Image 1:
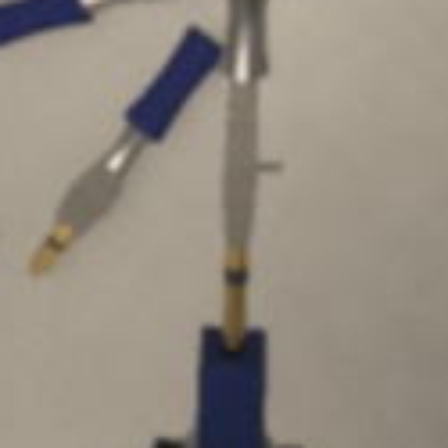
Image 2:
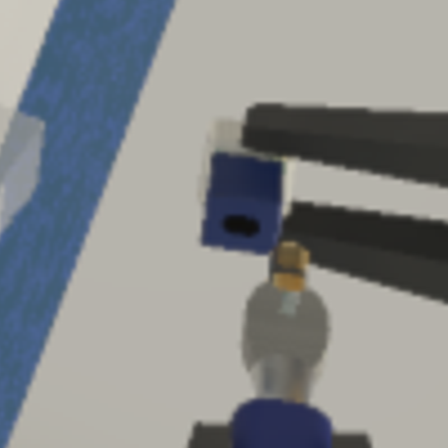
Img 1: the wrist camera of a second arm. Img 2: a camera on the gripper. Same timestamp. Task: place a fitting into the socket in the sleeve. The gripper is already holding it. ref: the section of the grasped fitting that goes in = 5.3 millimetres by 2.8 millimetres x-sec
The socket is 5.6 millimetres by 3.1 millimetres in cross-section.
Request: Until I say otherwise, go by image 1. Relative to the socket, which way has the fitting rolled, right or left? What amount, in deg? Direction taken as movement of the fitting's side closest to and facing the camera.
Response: Unclear from this view: probably between 12.0° left and 16.0° right. A closer look or another angle would help.
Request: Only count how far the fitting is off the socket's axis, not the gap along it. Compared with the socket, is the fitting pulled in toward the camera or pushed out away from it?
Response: Pulled in
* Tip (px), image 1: (233, 345)
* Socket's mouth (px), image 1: (233, 346)
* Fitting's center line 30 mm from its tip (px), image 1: (243, 109)
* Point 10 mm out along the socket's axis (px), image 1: (236, 274)
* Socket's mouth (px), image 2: (241, 225)
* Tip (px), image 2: (289, 245)
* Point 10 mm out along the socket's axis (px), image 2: (237, 257)
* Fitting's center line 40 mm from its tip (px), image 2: (282, 401)
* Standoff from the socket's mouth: 4.1 mm
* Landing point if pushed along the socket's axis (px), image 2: (289, 232)
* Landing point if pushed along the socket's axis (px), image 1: (232, 376)
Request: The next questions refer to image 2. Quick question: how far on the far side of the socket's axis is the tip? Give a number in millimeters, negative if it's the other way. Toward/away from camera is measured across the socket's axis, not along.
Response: 0.4
